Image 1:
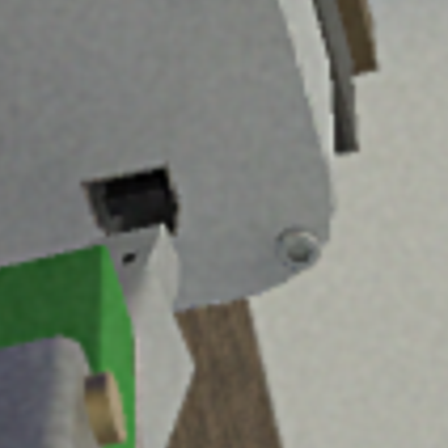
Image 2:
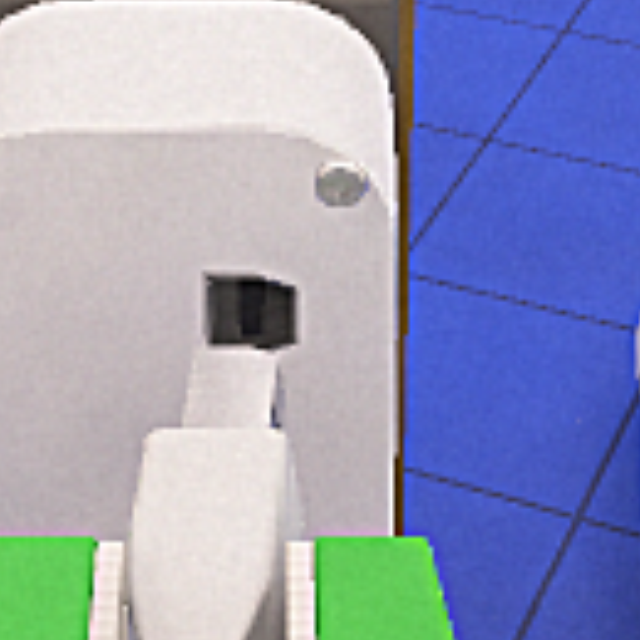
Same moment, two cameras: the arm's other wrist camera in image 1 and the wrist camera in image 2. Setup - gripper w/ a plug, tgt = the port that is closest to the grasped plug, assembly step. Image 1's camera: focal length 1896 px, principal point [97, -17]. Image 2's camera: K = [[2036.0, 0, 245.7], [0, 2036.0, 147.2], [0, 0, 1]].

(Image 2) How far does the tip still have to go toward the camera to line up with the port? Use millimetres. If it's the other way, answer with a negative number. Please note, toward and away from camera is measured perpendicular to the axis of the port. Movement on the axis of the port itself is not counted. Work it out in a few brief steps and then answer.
Image 2: tip at [242, 375], port at [250, 315]
Image 1: tip at [140, 262], port at [135, 207]
Let g be the gap along the axis, d the offset away from image 2's camera, and s the offset to the right in image 2
s ≈ -0.5 mm
In image 2 it looks 5.4 mm out along the axis: 0.59 g + 0.81 d = 5.4
In image 1 it looks 1.1 mm across the axis (right is positive): -0.95 d + 0.31 s = 1.1
Solving: g = 11.0 mm, d = -1.3 mm
So: -1.3

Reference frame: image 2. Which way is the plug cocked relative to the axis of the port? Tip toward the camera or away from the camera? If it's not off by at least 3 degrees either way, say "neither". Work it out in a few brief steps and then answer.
If it were straight, the plug would be seen about 38° from end-on
It's seen about 47° from end-on
Its rear end leans 47 - 38 = 9° away from the camera, so its tip points toward the camera
So: toward

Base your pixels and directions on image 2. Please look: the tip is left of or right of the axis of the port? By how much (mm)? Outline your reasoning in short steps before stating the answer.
Tip at [242, 375], port at [250, 315]
Gap along the axis ≈ 11.0 mm
Pushed straight in, it lands at [246, 303]
Its miss has a component of 5.2 px left
Scale that way ≈ 10.59 px/mm
Offset = 5.2 / 10.59 = 0.5 mm
So: left, 0.5 mm

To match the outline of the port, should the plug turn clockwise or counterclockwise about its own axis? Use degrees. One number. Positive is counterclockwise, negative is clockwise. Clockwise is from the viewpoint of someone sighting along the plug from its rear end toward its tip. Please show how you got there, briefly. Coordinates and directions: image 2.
Across its tip, its midline runs from [202, 375] to [282, 374]
Matched to the port, that would run from [201, 373] to [282, 377]
So it's rolled about 6° counterclockwise
So: -6

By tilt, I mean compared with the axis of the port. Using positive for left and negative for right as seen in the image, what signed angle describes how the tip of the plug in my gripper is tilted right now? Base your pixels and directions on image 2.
-4°

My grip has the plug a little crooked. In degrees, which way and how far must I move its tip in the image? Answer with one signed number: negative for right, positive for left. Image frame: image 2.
4°
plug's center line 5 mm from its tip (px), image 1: [127, 289]
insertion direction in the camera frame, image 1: [0.08, -0.44, 0.90]
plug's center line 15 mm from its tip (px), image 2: [223, 505]
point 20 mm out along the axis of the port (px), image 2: [243, 451]
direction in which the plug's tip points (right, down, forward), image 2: [0.10, -0.65, 0.75]
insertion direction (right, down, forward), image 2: [0.03, -0.52, 0.85]
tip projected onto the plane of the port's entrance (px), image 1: [147, 201]

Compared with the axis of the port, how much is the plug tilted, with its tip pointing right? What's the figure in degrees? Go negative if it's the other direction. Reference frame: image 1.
+10
